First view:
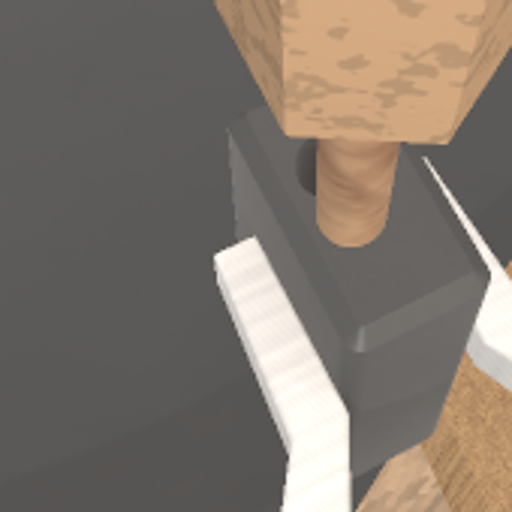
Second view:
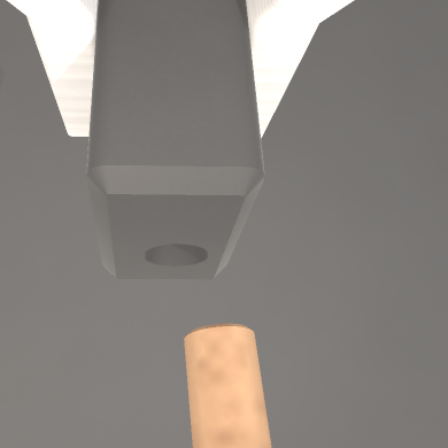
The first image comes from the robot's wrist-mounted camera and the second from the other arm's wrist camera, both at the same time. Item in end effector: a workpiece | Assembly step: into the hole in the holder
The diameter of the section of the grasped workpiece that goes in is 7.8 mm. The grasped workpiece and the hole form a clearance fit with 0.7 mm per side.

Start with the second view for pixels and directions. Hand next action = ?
Swing the workpiece's back end 3° to the left and 4° further from the camera, pivoting on its tip. Shift the workpiece 4.9 mm to the left and 10.6 mm further from the camera. Then guide it straight in.
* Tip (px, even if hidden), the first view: x=351, y=213
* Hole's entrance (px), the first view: x=332, y=165
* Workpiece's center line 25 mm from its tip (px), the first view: x=359, y=135
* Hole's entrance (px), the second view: x=176, y=255
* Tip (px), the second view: x=218, y=333
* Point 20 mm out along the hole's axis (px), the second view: x=179, y=412
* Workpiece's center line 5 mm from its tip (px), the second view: x=224, y=380
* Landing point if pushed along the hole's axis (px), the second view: x=212, y=225
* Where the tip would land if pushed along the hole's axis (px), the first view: x=346, y=255
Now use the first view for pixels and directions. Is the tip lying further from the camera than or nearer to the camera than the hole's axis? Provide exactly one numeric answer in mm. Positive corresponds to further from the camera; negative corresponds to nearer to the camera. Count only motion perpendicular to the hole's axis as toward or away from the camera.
-11.4
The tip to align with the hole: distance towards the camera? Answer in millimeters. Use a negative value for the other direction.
-11.4
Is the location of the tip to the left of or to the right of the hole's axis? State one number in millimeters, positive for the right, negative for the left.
2.6
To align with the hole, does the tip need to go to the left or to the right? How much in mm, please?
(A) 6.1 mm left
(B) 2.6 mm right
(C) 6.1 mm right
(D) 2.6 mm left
D
